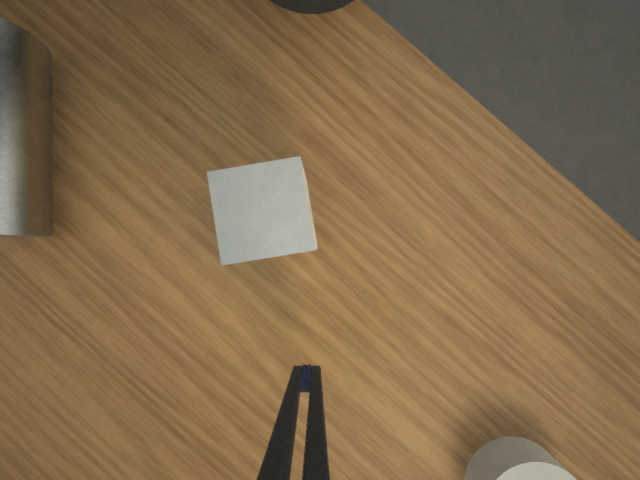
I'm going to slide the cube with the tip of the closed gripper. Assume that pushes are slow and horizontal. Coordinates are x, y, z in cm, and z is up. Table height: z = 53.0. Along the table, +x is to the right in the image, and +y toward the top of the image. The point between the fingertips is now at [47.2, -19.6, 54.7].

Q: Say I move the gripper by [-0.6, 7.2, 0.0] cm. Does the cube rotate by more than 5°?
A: Yes.

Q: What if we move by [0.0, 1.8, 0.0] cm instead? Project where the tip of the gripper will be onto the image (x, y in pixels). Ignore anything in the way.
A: [307, 337]

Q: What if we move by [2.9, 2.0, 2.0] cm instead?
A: [365, 348]

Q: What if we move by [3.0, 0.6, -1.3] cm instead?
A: [357, 350]
